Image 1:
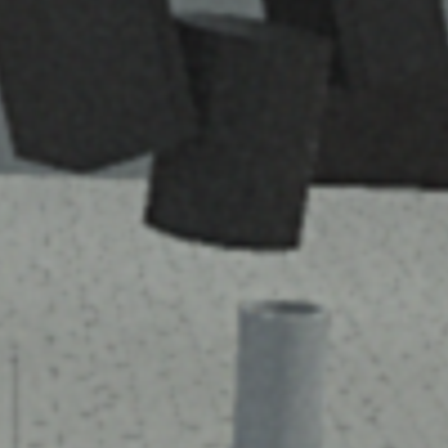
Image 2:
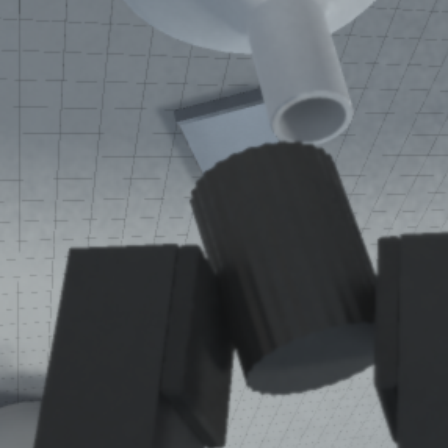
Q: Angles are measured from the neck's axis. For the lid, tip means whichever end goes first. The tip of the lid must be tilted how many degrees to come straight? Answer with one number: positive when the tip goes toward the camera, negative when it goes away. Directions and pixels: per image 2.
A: -5°
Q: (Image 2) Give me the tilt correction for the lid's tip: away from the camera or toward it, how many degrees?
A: Away from the camera, 5°
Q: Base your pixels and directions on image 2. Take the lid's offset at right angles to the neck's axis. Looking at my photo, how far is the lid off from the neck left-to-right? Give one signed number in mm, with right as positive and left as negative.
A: -7.7 mm
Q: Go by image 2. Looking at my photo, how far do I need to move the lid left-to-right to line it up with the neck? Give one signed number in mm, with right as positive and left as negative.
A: +7.7 mm
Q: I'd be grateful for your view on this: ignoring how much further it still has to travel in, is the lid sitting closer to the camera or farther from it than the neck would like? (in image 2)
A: closer
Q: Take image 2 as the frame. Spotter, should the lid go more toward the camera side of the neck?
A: No
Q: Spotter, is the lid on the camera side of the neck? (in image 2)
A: Yes
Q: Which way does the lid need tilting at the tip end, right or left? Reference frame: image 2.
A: Right
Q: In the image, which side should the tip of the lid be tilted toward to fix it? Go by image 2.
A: Right
